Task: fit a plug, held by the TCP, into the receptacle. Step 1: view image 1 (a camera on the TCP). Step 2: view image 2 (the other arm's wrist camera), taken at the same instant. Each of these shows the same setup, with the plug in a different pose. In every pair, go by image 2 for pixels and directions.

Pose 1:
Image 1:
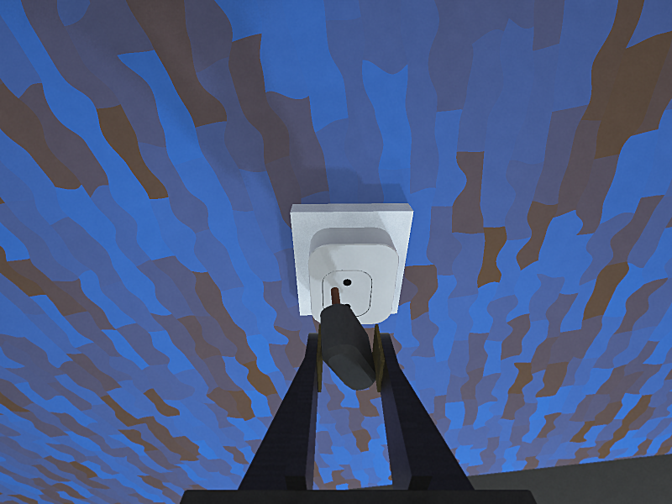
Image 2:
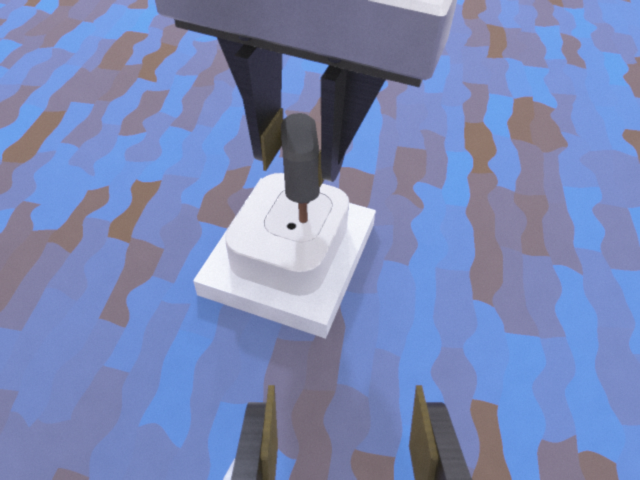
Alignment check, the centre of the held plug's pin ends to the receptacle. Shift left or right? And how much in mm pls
Left, 1.8 mm

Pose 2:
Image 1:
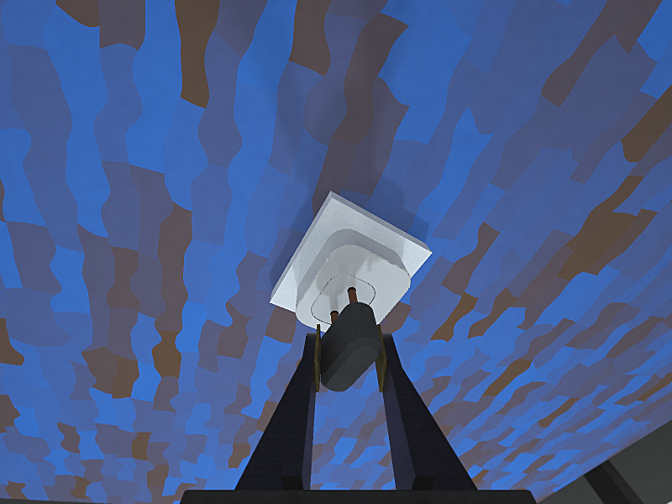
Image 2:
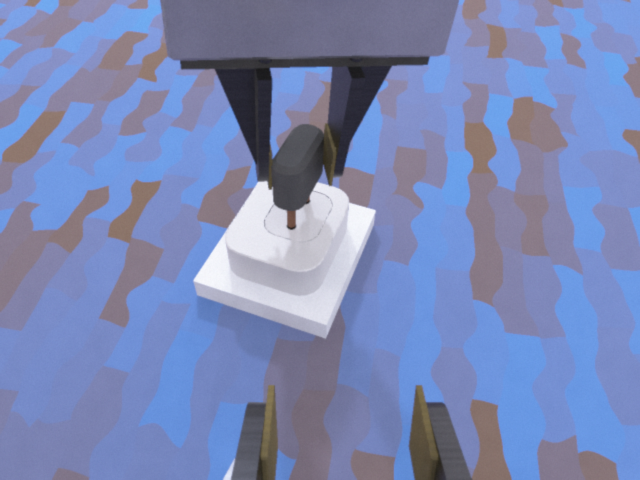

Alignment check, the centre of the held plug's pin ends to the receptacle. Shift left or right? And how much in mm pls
0.0 mm

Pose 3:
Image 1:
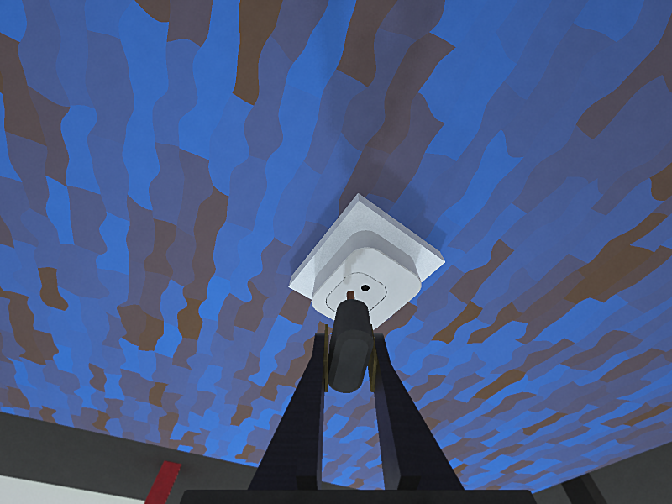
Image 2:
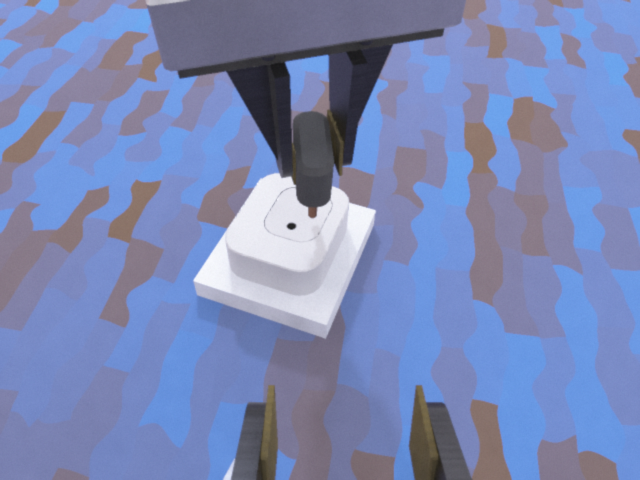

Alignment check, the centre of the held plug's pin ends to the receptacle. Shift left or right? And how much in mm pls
Left, 6.1 mm

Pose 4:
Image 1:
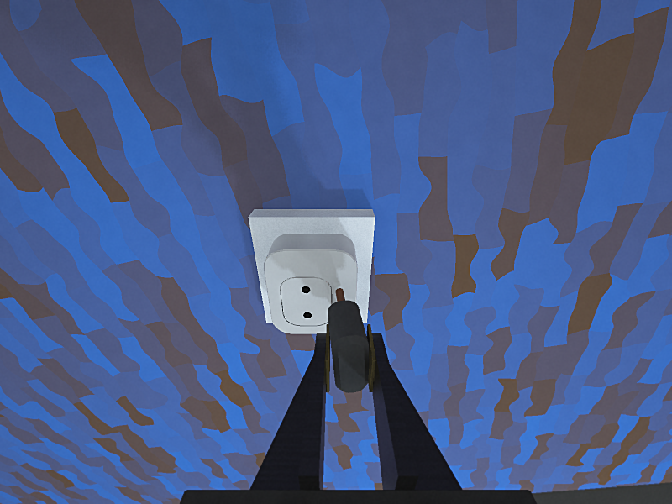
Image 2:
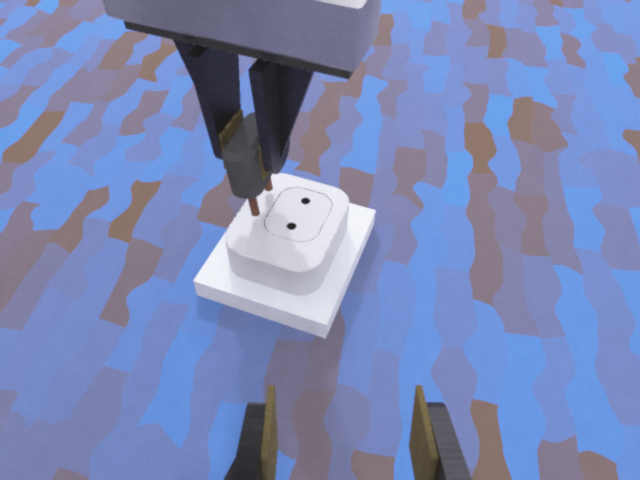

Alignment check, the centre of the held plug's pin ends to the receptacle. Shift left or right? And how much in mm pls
Right, 18.1 mm

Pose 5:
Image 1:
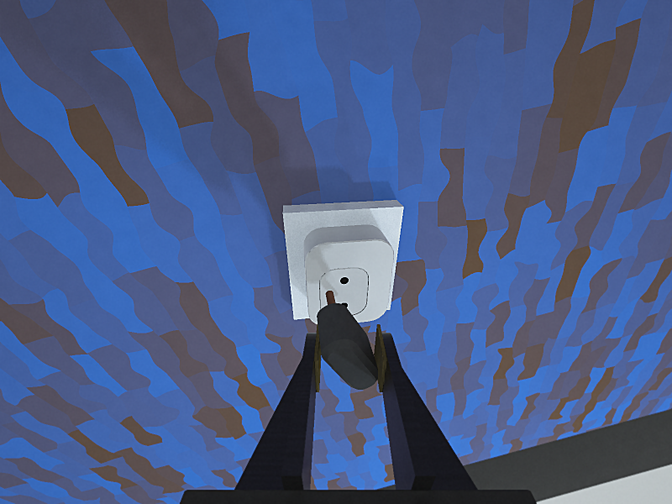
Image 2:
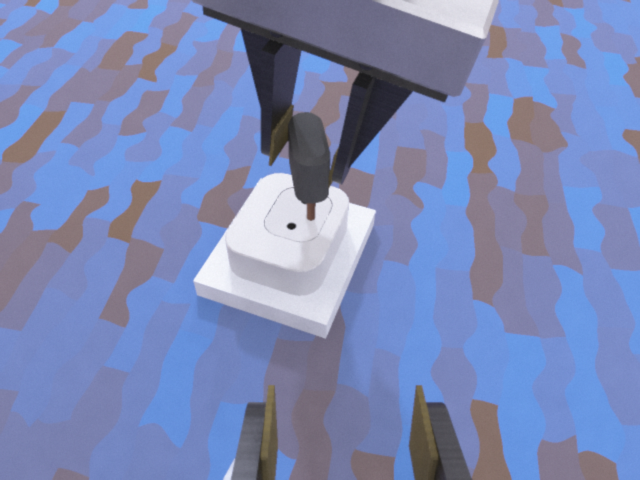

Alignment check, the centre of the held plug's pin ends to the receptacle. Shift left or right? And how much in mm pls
Left, 4.8 mm

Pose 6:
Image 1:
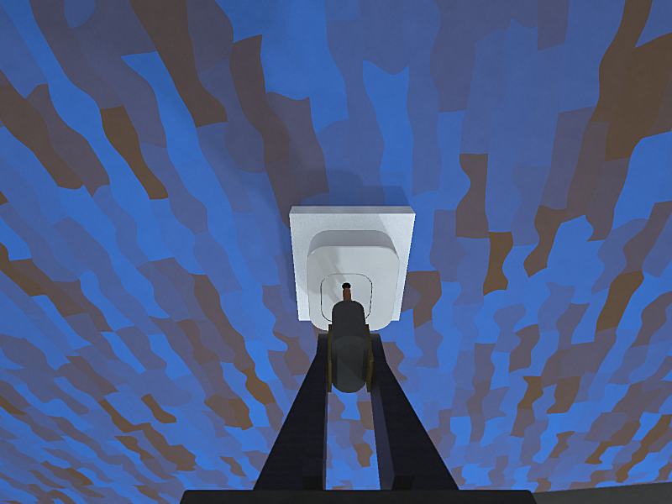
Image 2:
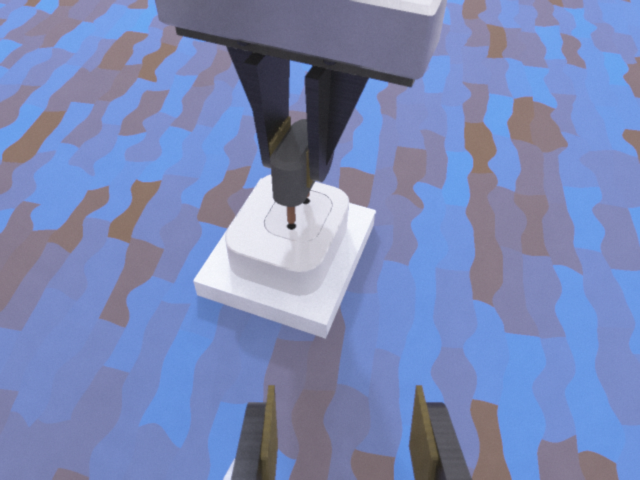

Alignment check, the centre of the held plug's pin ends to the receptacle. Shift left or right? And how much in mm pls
0.0 mm
